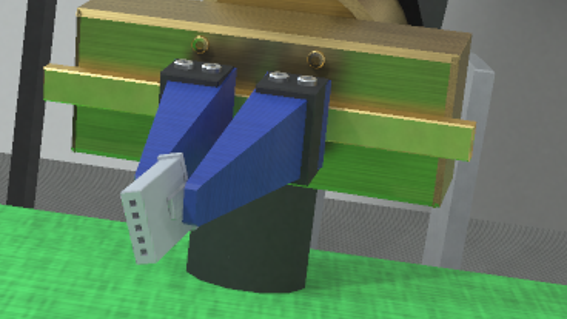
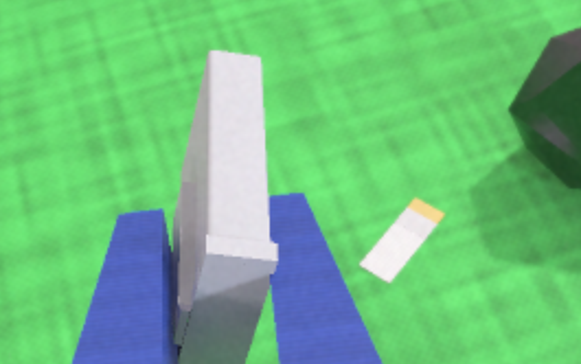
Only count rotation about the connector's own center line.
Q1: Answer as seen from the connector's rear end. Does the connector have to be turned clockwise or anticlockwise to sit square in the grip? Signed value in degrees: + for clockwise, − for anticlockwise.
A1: -16.4
